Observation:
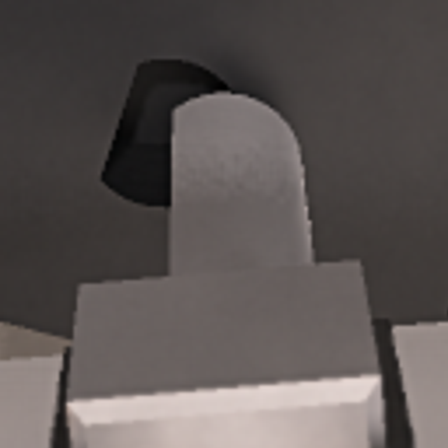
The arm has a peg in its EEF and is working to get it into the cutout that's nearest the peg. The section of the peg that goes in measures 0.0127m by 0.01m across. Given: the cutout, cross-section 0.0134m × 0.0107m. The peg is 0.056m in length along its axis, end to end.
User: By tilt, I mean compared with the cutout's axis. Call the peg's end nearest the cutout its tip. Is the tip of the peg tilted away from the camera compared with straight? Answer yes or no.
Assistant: yes
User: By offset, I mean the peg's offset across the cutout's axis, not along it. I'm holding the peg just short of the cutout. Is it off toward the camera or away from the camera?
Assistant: It's off away from the camera.
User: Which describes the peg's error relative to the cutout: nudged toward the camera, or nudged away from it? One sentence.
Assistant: It's nudged away from the camera.
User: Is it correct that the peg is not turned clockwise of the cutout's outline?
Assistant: Yes
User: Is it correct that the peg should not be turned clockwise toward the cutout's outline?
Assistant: No
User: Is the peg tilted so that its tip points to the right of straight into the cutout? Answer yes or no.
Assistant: yes
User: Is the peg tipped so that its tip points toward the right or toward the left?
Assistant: Its tip points toward the right.
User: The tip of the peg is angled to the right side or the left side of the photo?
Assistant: It is angled to the right side.
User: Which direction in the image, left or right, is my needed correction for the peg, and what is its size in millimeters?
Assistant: Left, 4.4 mm
